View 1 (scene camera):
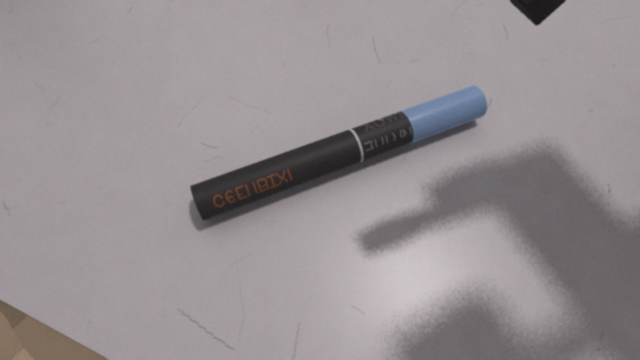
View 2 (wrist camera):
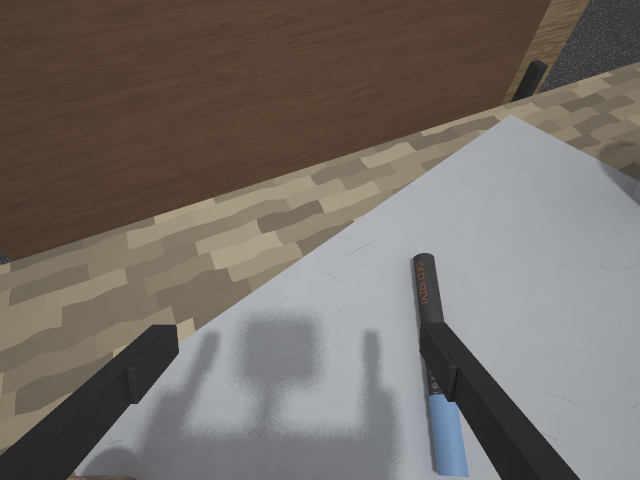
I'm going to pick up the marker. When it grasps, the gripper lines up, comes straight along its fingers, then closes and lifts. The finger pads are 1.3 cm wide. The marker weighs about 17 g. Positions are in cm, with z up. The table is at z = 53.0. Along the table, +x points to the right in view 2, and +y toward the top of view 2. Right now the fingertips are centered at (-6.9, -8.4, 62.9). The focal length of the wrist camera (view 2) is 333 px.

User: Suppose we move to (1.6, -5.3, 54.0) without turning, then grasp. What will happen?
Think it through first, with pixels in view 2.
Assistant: Open fingertips: (361, 335) and (506, 334)
Their height above the table: 1.0 cm
Way in: clear.
The fingers overlap it by 1.5 cm from their tips.
Width at the pads: 1.5 cm
Once gripped, the pads press on it about 5° from head-on.
Weight: about 17 g
Center of mass: (435, 348)
The pads can hold that.
Answer: It's held firmly, and lifts cleanly.

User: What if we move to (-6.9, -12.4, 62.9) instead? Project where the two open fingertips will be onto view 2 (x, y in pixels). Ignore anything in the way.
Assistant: (149, 456) and (439, 455)

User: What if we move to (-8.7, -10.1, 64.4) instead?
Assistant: (98, 373) and (385, 371)

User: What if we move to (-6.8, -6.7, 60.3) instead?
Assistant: (206, 321) and (402, 319)

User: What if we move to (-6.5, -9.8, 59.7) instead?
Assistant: (204, 391) and (416, 389)
